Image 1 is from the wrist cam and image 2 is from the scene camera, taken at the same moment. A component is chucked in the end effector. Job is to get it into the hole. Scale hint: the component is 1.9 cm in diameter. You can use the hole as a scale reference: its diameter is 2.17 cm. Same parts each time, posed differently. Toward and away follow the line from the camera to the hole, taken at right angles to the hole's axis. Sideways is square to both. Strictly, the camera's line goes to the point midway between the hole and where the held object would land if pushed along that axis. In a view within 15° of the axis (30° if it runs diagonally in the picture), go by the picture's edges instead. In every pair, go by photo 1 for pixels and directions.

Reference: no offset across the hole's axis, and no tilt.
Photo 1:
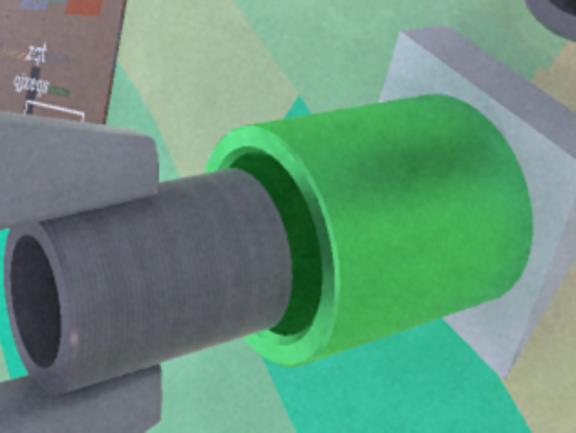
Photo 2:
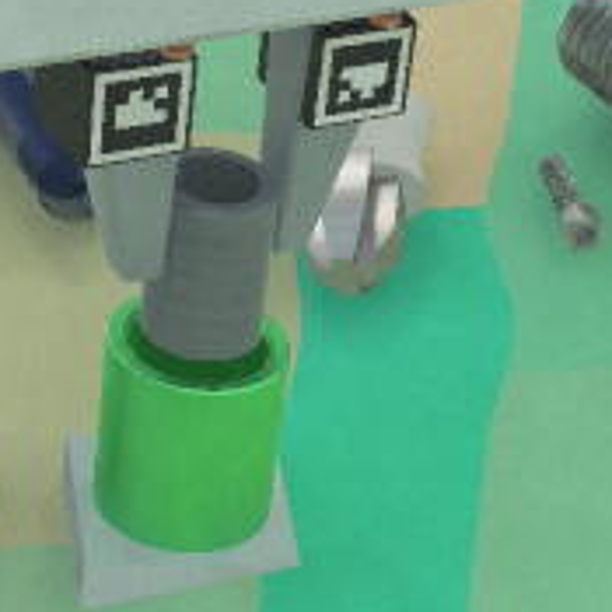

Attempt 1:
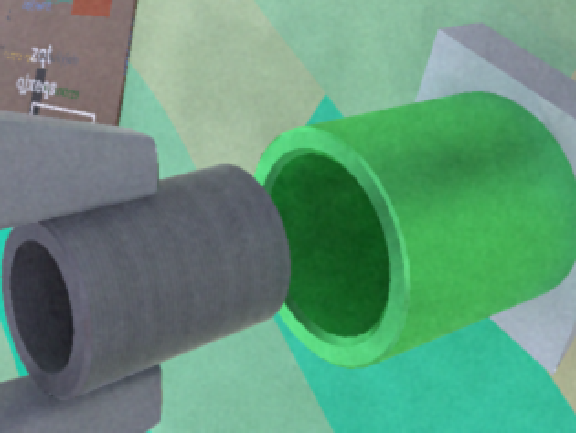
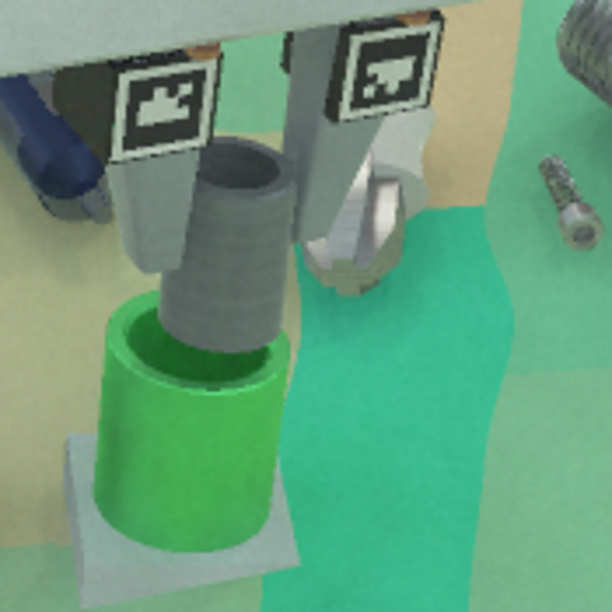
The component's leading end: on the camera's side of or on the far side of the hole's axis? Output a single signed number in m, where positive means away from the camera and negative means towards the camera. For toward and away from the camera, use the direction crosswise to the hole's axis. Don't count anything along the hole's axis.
+0.0053

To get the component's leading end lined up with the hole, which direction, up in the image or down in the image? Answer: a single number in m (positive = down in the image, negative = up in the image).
+0.0030

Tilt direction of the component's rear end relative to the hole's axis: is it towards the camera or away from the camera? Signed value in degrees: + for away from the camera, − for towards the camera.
-2
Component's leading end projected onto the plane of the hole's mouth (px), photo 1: (287, 227)

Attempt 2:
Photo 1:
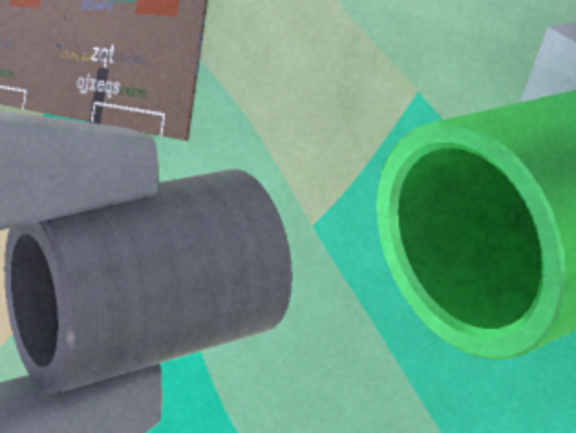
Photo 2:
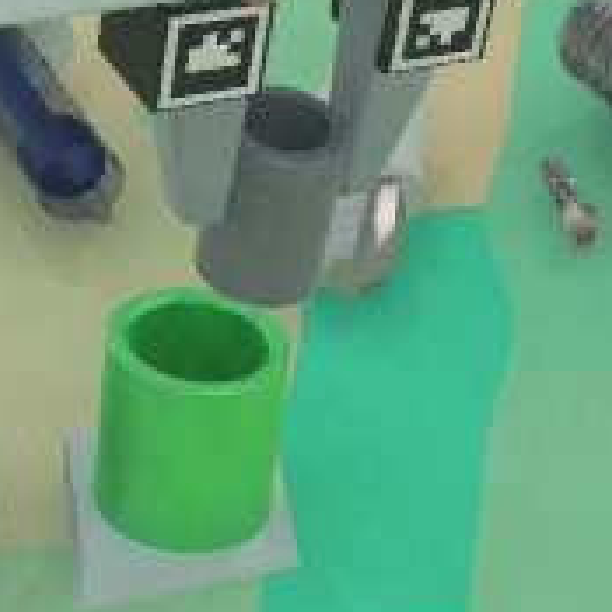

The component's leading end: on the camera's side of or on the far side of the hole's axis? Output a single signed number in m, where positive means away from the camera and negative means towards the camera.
+0.0122

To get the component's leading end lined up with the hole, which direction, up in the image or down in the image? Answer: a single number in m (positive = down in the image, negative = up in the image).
+0.0063

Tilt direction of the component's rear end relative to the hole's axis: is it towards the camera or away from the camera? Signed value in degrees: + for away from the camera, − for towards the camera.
+5
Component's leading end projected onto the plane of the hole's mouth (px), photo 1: (377, 209)

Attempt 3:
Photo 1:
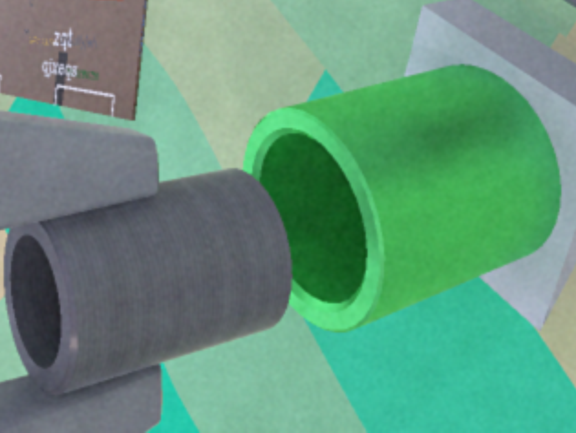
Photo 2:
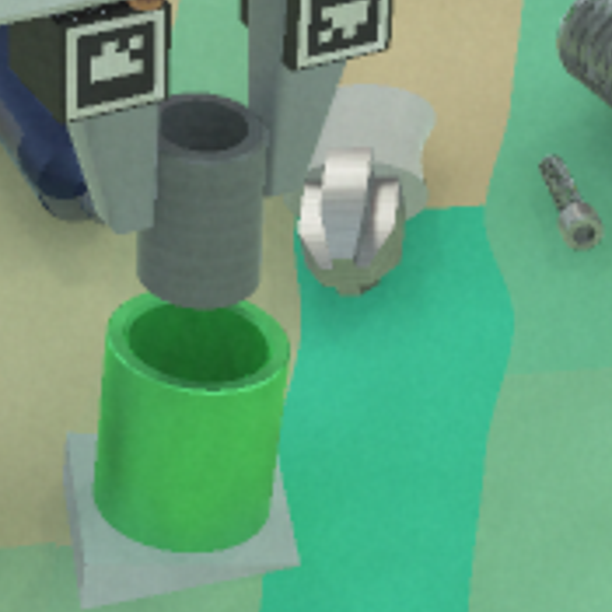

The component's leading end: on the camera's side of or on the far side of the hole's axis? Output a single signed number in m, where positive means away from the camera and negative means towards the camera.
-0.0019

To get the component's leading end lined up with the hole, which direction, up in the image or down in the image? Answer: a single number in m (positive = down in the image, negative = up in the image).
-0.0010
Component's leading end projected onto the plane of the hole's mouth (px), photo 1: (315, 223)
